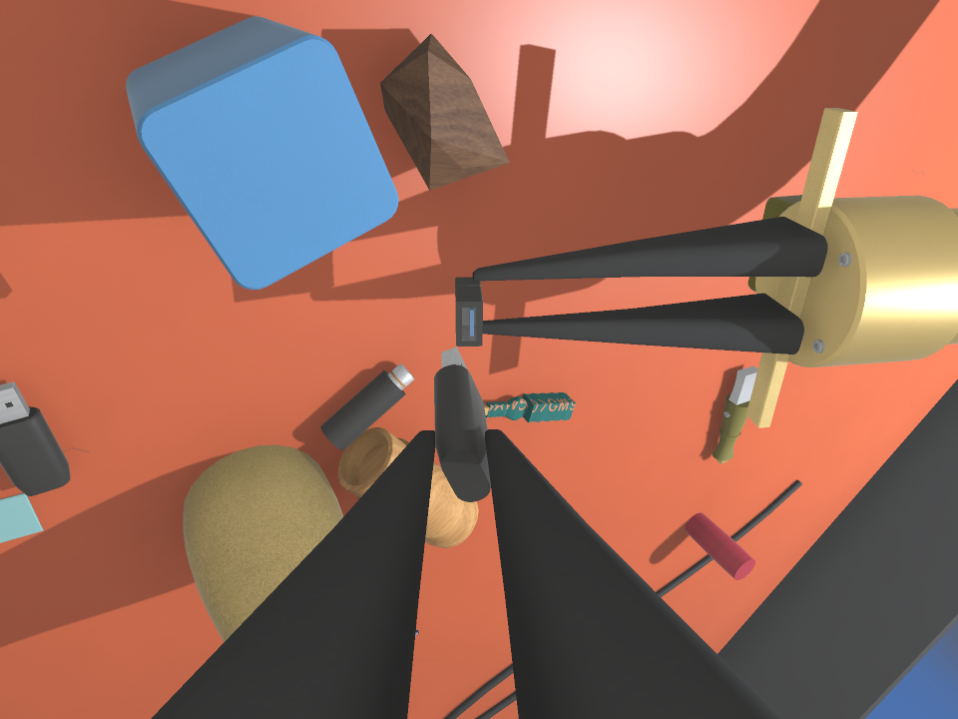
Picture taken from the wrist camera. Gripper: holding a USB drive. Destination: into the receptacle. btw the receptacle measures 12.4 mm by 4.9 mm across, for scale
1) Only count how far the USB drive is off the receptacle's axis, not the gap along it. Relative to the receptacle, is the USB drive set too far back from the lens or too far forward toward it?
Too far forward toward the lens, 8.3 mm.
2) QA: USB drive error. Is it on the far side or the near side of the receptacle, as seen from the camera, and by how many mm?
Near side, 8.3 mm
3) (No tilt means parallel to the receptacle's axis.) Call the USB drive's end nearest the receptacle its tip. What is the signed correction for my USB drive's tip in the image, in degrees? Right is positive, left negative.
2°
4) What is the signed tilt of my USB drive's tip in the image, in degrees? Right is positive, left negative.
-2°
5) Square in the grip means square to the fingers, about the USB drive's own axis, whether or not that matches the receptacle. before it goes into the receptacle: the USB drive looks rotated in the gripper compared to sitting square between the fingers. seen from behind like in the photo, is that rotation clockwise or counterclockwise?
counterclockwise
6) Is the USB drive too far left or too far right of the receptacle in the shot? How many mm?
Left, 4.1 mm
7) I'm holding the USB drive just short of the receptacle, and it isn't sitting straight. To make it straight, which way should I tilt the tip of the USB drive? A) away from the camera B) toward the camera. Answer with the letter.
A
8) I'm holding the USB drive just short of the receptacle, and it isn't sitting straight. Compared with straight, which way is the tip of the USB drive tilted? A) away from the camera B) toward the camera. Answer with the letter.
B
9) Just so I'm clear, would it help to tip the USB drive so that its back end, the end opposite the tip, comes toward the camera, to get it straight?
Yes
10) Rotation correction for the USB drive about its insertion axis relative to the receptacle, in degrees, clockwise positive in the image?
+21
